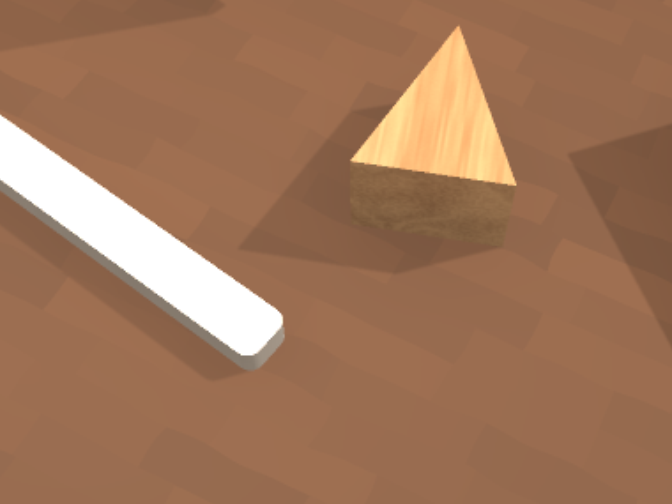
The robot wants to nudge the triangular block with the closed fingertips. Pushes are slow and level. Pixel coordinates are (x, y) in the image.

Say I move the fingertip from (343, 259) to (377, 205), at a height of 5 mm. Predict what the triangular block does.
It slides, and turns clockwise by about 15° (seen from above).
